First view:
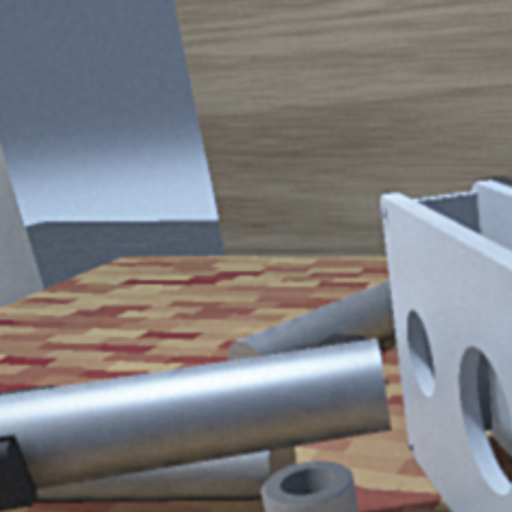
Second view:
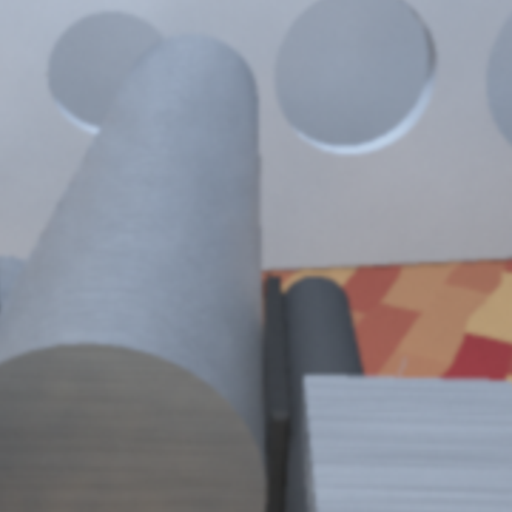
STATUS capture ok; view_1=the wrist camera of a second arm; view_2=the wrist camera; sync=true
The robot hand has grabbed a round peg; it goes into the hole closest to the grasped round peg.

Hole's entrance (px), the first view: [420, 352]
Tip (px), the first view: [383, 385]
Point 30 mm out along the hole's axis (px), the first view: [338, 369]
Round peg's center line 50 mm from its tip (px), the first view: [232, 409]
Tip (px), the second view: [192, 99]
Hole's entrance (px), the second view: [112, 74]
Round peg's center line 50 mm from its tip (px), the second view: [174, 172]
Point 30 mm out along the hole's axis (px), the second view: [117, 104]
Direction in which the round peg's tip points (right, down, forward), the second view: [0.00, -0.31, 0.95]
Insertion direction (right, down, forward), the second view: [-0.18, -0.29, 0.94]
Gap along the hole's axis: 18.6 mm
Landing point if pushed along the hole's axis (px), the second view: [183, 81]
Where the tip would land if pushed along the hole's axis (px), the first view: [436, 374]
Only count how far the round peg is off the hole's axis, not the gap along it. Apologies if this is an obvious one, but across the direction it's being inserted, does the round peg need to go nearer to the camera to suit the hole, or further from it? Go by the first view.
further
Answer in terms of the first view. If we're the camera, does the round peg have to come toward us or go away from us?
away from us
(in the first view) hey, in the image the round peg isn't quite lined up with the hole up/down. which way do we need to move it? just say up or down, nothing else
up
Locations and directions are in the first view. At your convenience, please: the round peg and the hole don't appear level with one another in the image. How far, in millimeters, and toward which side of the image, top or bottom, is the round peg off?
Toward the bottom, 8.5 mm
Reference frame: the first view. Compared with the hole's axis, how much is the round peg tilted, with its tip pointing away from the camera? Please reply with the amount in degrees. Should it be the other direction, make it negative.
-10
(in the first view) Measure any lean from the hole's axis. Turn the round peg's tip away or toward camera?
away
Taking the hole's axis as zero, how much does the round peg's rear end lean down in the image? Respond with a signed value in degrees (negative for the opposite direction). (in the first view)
-3
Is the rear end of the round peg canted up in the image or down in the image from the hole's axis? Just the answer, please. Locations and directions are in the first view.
Up
